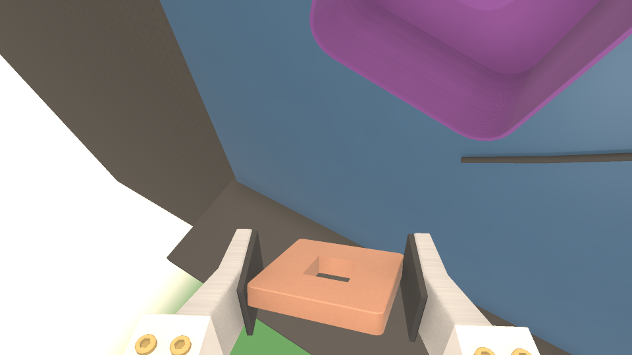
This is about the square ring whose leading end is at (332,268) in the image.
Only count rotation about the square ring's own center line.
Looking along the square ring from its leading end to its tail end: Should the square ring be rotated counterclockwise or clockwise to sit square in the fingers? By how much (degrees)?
18° counterclockwise
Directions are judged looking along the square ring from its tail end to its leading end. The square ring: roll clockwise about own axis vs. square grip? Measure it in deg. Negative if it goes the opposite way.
-18
